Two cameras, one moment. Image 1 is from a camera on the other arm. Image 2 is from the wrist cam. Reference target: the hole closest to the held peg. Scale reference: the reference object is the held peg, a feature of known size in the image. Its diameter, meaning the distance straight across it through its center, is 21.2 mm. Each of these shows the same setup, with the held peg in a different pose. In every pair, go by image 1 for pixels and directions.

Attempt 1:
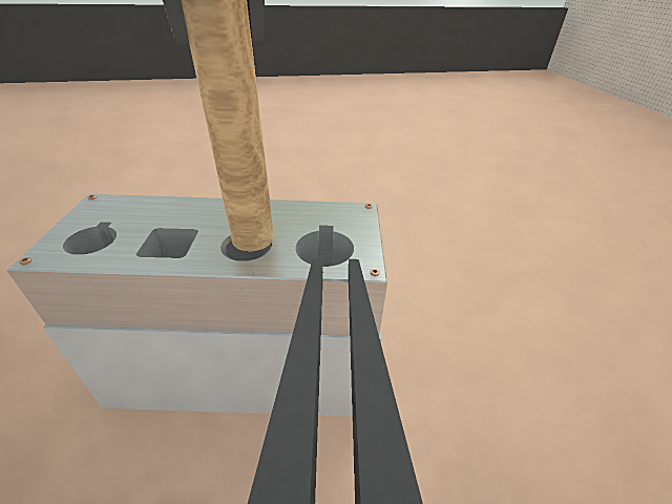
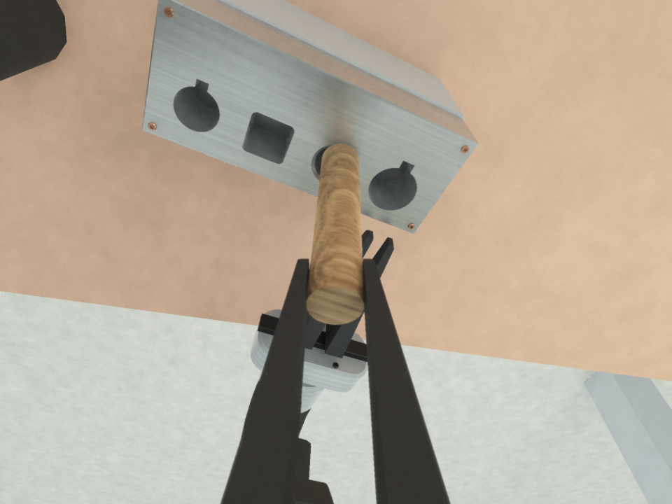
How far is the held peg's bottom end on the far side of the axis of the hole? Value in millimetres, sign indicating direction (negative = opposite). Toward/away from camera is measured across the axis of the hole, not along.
4
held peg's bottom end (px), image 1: (253, 237)
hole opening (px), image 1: (246, 244)
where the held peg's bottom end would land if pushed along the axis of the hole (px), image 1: (253, 239)

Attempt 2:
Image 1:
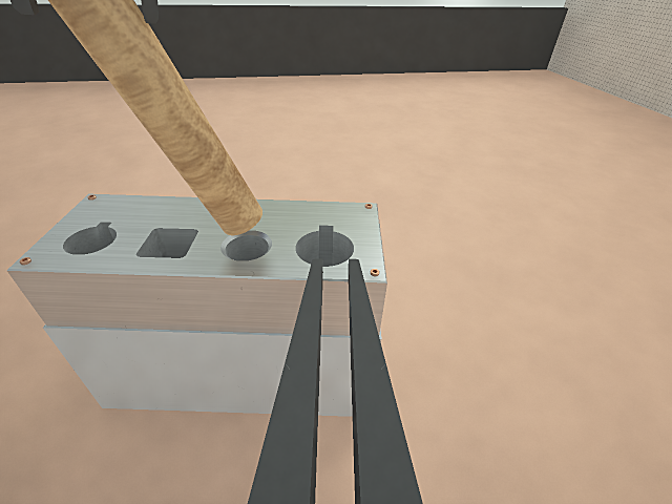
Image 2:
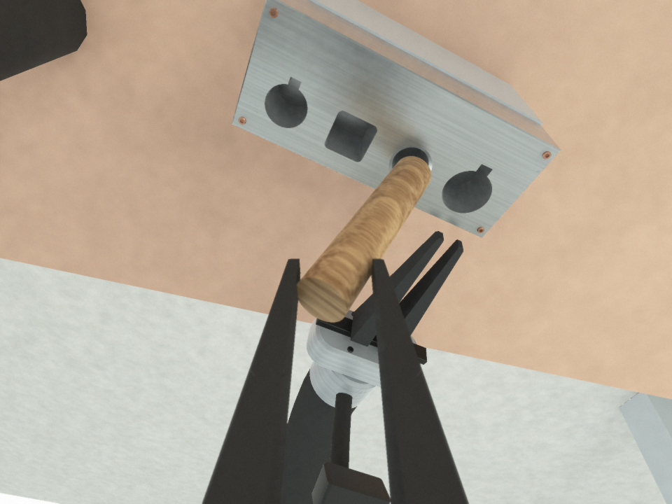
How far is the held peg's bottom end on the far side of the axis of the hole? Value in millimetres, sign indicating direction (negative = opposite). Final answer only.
2
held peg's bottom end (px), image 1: (242, 219)
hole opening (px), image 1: (246, 244)
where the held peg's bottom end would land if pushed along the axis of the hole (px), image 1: (246, 242)

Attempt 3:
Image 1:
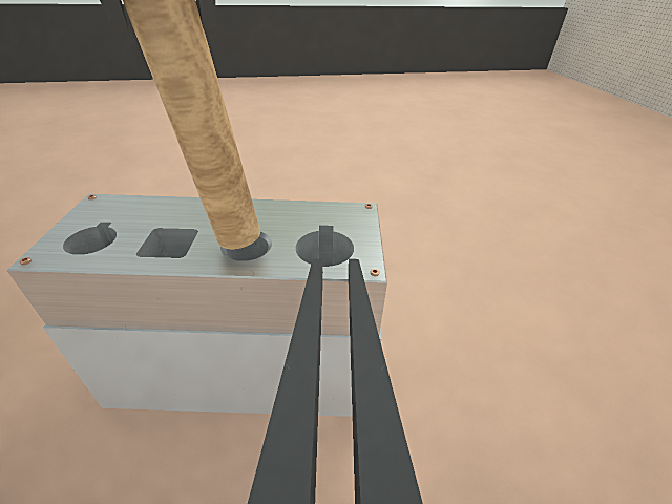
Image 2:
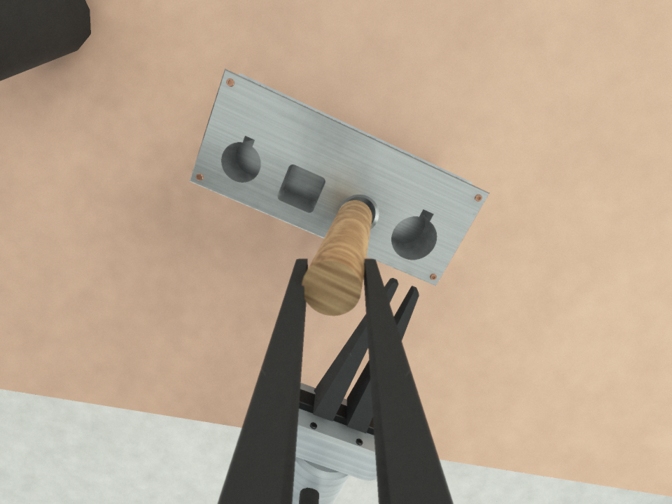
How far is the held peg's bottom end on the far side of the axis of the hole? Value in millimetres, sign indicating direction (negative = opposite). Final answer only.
-1
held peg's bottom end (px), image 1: (239, 234)
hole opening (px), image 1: (246, 244)
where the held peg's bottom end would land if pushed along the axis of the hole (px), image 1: (240, 246)
